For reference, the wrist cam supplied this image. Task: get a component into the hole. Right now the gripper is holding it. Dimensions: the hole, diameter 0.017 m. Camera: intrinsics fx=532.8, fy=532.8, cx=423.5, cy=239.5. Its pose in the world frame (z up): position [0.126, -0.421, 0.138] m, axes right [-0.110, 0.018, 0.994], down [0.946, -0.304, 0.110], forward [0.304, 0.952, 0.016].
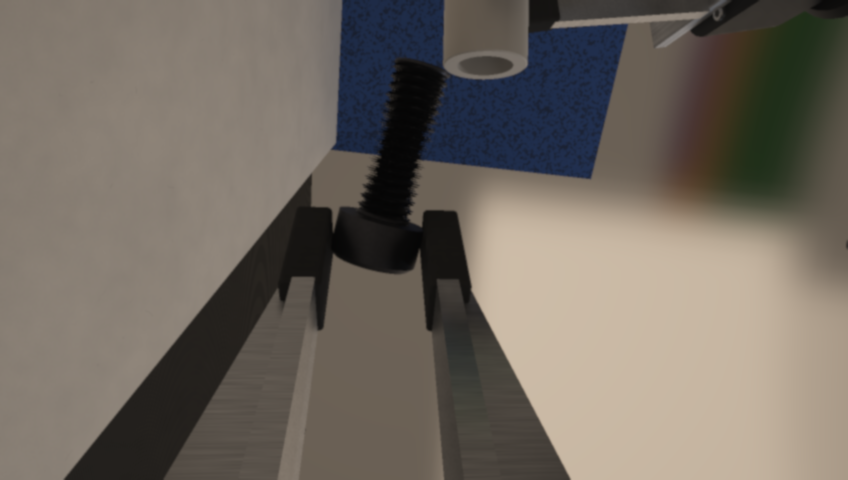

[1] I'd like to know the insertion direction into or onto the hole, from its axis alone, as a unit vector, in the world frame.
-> [-0.94, 0.32, -0.09]
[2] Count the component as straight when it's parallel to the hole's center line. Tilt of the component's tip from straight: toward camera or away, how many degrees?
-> Toward, 9°
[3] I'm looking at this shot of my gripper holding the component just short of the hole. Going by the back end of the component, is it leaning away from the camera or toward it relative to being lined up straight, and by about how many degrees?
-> Away from the camera, 9°
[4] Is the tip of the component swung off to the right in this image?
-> Yes.
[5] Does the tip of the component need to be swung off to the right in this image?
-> No.
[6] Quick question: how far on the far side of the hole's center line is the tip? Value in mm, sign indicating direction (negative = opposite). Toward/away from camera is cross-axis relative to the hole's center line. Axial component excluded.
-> -18.9
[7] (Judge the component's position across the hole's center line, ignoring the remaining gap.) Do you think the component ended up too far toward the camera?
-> Yes
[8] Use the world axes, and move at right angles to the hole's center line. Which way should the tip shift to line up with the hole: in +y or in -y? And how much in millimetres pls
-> +y, 17.2 mm
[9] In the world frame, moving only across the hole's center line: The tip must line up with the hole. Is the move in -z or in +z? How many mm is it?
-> +z, 18.9 mm
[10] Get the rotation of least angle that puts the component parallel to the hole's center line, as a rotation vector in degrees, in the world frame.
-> [-4, -14, -10]
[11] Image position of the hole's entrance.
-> (485, 66)
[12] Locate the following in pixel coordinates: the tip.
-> (422, 66)
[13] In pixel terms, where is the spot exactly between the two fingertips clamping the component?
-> (377, 231)
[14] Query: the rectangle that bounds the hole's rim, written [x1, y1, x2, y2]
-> [457, 56, 513, 75]
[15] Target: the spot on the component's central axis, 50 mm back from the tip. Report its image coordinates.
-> (376, 242)
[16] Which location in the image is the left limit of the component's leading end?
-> (397, 59)
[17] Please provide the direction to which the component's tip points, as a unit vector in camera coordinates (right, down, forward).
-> [0.26, -0.95, -0.14]
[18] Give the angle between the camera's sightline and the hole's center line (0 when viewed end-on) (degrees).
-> 71°
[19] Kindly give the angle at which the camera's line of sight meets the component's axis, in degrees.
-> 81°
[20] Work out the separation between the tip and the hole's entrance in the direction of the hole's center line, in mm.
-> 6.6 mm
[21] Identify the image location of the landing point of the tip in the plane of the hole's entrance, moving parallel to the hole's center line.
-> (423, 42)
